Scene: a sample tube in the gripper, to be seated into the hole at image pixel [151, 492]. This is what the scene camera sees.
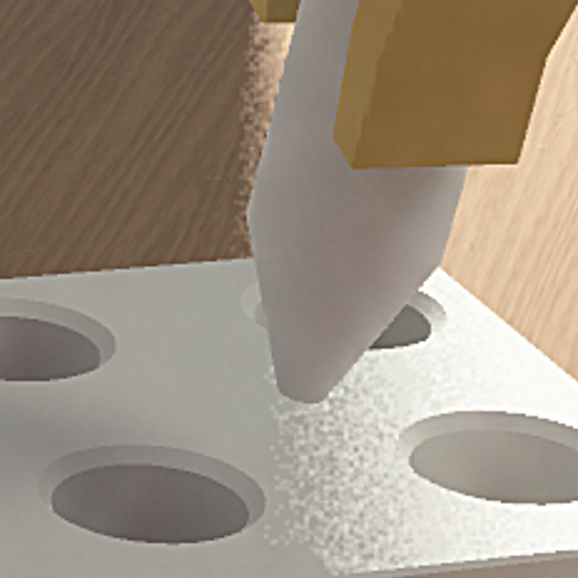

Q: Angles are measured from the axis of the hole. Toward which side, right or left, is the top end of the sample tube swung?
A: right

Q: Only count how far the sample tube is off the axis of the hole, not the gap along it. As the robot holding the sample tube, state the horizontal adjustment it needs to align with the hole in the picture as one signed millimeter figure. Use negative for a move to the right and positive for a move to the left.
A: +17.9 mm

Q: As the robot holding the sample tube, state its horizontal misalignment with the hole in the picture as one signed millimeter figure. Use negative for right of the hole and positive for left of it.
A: -17.9 mm

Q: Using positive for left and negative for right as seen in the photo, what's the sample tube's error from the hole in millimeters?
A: -17.9 mm

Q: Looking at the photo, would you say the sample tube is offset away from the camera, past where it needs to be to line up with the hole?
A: Yes

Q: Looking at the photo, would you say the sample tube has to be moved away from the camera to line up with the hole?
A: No

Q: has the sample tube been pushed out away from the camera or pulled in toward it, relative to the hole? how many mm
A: pushed out away from the camera, 6.8 mm
